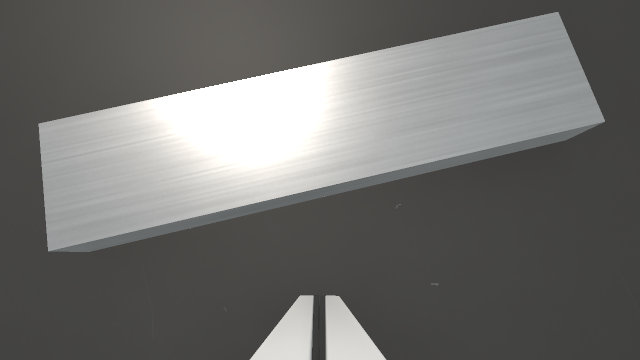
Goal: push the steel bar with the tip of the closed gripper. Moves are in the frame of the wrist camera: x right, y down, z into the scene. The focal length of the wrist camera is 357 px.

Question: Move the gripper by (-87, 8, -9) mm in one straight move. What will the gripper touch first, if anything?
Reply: Nothing

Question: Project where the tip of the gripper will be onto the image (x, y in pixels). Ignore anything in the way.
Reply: (1, 339)

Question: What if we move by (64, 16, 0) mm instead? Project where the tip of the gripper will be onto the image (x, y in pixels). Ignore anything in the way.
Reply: (534, 355)
